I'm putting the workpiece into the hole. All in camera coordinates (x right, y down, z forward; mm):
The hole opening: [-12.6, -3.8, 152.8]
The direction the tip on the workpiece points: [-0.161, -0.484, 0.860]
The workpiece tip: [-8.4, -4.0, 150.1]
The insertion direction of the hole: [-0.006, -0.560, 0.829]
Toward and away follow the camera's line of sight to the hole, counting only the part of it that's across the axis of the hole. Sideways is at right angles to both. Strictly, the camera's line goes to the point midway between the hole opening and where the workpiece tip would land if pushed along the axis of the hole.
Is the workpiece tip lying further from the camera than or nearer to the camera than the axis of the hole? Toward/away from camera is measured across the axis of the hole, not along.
Nearer

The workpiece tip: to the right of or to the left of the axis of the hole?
Right

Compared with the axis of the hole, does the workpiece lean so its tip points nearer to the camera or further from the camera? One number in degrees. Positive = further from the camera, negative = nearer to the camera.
5.7

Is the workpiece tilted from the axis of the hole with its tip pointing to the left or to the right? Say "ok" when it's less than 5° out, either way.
Left
